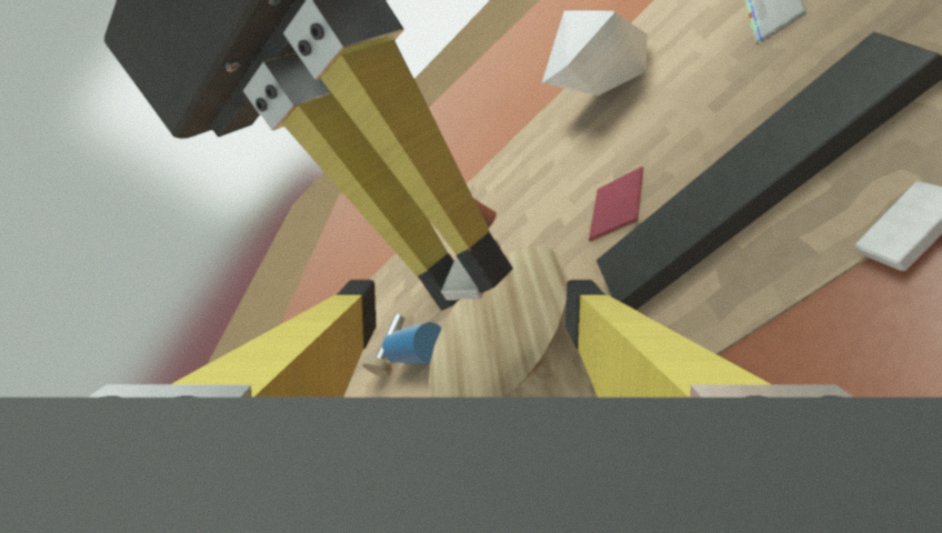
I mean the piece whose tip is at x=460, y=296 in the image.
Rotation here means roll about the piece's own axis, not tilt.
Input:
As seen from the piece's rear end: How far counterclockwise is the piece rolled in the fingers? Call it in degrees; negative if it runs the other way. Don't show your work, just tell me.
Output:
23
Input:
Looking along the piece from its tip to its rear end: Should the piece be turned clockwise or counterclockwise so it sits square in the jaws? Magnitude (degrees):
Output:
Counterclockwise, 23°
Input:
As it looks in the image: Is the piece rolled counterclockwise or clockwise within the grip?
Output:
Clockwise
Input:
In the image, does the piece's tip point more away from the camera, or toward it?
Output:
Toward
